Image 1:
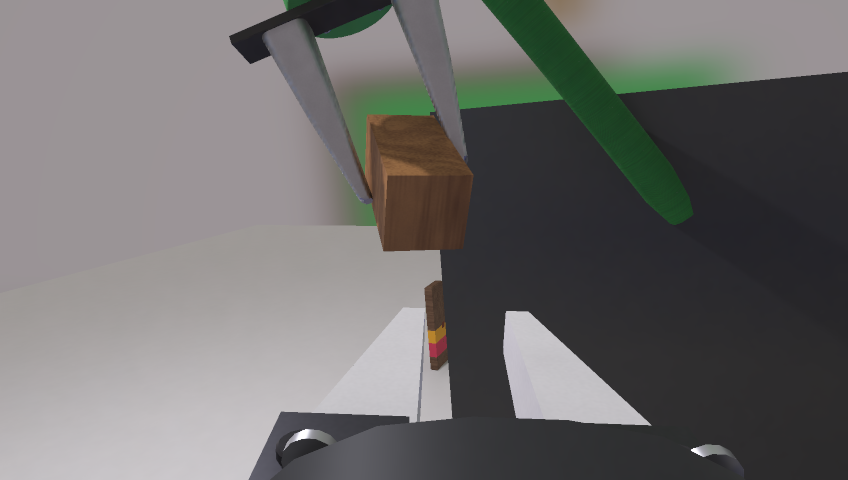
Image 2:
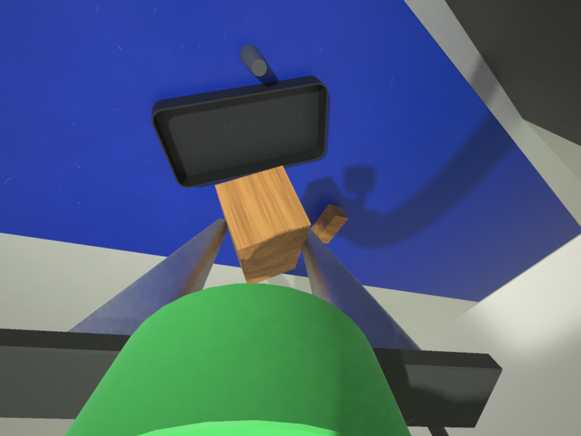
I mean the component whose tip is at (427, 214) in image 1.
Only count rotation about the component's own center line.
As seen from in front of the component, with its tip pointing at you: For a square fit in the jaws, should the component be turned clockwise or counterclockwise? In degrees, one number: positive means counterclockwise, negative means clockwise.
25
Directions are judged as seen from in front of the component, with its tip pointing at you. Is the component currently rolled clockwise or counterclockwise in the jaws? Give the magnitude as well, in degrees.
clockwise, 25 degrees
